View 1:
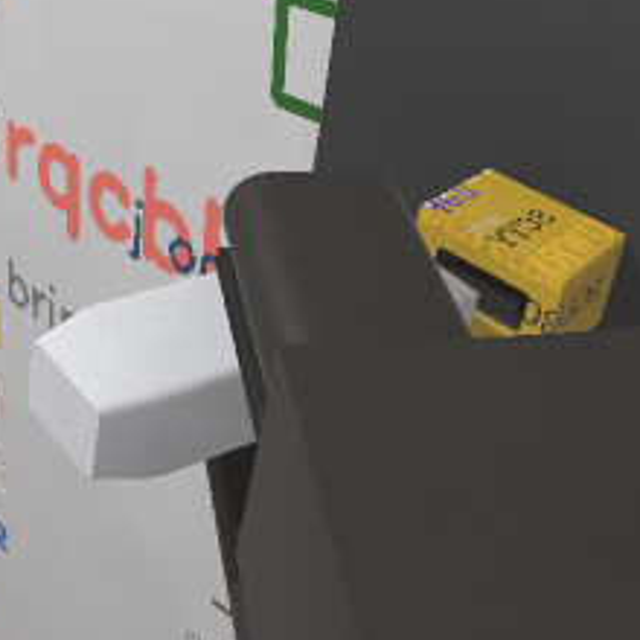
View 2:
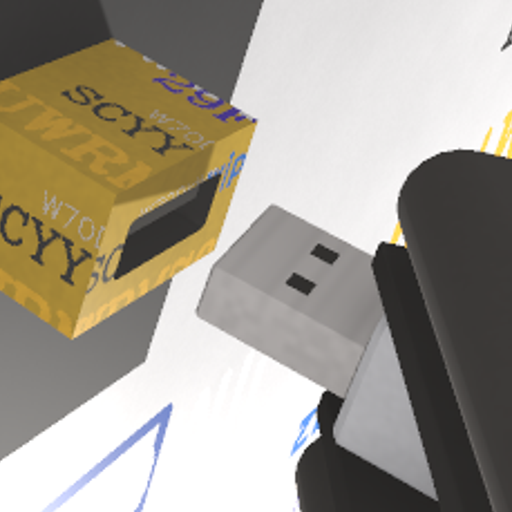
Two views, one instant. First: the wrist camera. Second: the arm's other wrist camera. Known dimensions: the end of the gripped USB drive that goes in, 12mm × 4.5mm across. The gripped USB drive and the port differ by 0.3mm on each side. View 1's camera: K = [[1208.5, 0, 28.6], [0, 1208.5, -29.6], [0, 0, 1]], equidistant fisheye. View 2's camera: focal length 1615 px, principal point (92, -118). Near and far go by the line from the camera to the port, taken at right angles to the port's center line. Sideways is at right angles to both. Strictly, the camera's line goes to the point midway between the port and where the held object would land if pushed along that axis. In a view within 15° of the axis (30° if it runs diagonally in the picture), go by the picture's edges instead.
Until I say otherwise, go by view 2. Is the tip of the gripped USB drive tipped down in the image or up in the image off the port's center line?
down

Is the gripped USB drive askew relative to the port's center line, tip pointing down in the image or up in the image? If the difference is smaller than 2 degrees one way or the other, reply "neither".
down

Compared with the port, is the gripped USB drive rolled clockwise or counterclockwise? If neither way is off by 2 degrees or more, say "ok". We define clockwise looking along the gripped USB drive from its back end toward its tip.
ok

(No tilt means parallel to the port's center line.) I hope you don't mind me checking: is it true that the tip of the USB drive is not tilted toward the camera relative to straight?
No

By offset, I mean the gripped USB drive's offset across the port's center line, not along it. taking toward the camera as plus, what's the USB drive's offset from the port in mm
-3 mm

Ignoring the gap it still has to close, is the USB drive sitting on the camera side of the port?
No
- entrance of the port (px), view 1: (478, 289)
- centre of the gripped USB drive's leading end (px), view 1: (437, 282)
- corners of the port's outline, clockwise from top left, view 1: (438, 244), (530, 294), (518, 334), (429, 283)
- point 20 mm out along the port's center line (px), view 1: (363, 361)
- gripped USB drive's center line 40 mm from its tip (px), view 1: (120, 391)
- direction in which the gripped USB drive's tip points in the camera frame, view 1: [0.88, -0.10, 0.46]
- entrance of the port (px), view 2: (169, 224)
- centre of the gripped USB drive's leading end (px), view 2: (233, 256)
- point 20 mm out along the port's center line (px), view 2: (407, 372)
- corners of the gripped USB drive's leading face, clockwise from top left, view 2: (272, 201), (253, 249), (192, 316), (211, 264)
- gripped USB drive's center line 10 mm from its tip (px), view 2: (356, 323)
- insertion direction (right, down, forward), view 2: [-0.78, -0.40, 0.48]
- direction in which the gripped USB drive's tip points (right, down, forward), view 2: [-0.85, -0.40, 0.35]
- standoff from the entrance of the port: 4 mm
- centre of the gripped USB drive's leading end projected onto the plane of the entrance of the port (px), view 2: (185, 226)
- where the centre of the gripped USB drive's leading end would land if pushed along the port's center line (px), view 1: (460, 268)
